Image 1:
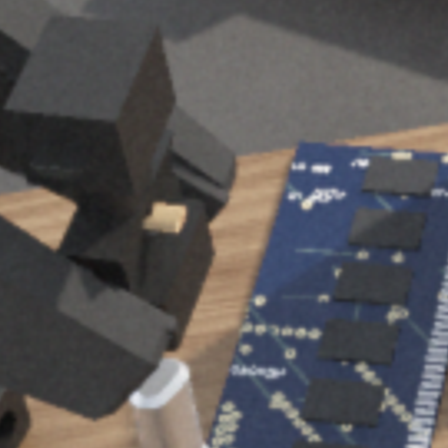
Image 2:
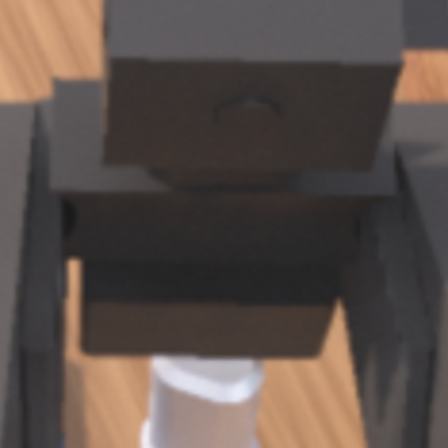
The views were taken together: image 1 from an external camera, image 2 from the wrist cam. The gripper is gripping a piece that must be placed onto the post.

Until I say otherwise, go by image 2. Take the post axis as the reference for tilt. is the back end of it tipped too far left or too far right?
right

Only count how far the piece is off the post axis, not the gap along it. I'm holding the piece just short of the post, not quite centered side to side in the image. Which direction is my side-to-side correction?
Rightward.

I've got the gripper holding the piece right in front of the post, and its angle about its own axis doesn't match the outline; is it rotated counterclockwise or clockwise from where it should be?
It's rotated 20° counterclockwise from where it should be.

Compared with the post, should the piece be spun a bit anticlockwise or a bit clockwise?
clockwise
